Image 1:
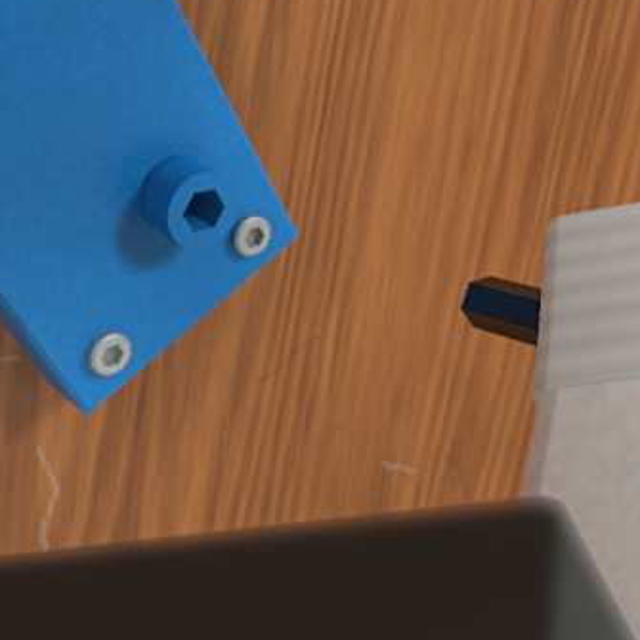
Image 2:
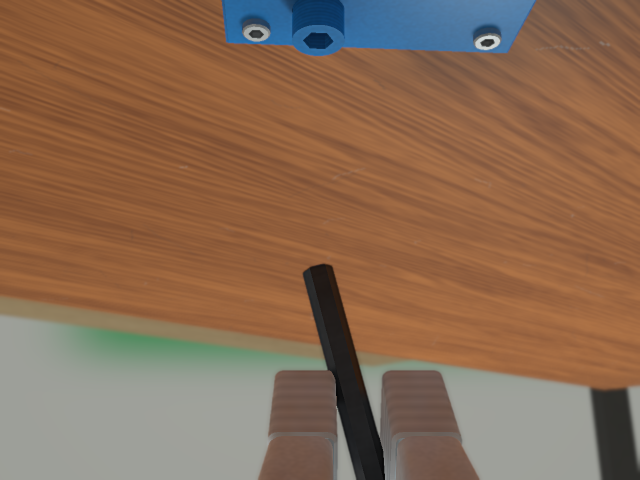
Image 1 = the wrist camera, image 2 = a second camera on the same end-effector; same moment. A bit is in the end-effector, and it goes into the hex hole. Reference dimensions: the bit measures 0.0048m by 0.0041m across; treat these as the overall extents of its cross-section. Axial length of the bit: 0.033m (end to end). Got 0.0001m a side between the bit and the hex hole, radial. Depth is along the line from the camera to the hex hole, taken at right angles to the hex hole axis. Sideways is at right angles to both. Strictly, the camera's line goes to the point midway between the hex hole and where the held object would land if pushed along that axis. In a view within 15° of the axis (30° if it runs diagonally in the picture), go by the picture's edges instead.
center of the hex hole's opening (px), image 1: (204, 210)
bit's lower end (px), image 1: (480, 301)
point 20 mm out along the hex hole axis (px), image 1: (320, 277)
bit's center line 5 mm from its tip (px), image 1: (515, 310)
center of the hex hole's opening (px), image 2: (318, 40)
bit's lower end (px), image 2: (316, 267)
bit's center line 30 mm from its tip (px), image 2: (370, 467)
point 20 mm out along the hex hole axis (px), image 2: (318, 152)
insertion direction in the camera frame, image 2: [0.00, -0.95, 0.32]
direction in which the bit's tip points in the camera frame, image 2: [-0.25, -0.93, 0.28]
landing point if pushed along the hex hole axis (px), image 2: (317, 60)
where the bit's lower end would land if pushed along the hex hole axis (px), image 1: (244, 176)
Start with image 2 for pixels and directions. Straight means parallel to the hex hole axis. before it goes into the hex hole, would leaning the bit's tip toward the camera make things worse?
yes
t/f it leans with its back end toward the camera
false
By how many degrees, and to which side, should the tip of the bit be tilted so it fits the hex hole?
15° to the right
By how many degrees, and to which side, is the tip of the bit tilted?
15° to the left
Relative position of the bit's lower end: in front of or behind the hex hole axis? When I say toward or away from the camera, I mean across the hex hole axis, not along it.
behind
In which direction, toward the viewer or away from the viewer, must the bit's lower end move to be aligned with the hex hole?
toward
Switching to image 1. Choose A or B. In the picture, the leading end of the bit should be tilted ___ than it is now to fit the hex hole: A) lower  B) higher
B
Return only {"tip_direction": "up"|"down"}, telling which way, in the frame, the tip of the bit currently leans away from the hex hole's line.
{"tip_direction": "down"}
